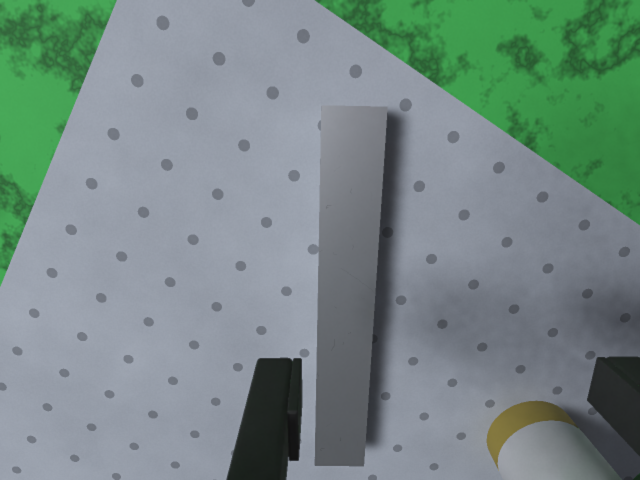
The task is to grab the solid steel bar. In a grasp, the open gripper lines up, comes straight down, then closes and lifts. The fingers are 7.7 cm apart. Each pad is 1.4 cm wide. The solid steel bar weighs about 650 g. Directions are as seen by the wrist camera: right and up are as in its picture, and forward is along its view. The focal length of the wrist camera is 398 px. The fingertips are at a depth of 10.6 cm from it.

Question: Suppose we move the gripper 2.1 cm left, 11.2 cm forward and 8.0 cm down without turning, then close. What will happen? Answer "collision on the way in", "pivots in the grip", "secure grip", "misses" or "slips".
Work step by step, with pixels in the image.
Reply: Open fingertips: (272, 453) and (413, 453)
Their height above the table: 0.8 cm
Way in: clear.
The fingers overlap it by 1.0 cm from their tips.
Width at the pads: 2.5 cm
Once gripped, the pads press on it head-on.
Weight: about 650 g
Center of mass: (344, 303), 8.8 cm horizontally from the middle of where it's gripped
That's more twist than the pads can resist.
Answer: pivots in the grip

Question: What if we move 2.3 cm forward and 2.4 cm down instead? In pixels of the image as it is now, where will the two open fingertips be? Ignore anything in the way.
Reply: (305, 428) and (542, 427)

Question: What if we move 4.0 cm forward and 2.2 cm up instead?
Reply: (307, 281) and (515, 280)

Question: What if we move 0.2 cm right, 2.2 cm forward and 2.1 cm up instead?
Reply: (310, 289) and (549, 288)

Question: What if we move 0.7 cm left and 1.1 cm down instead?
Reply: (275, 421) and (563, 420)

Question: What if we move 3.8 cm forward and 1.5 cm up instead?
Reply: (306, 300) and (519, 300)

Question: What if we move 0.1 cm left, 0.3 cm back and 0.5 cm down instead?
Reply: (296, 401) and (592, 400)
